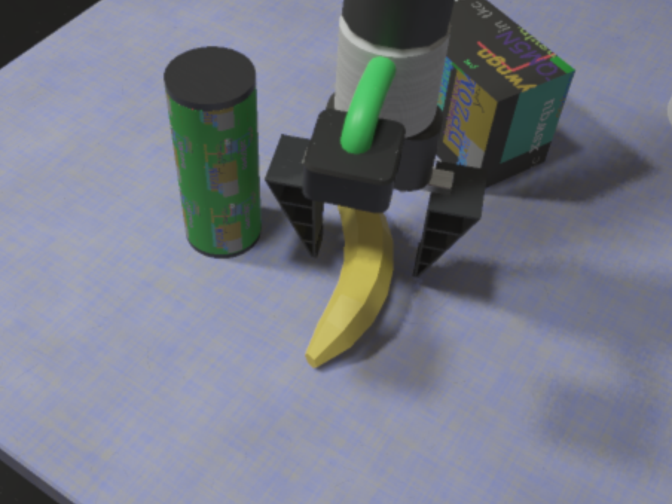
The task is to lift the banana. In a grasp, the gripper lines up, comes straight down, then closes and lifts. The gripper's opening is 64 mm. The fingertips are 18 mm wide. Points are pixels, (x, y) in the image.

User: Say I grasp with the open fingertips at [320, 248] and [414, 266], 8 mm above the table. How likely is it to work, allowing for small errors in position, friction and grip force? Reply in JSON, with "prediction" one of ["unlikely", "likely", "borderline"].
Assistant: {"prediction": "likely"}
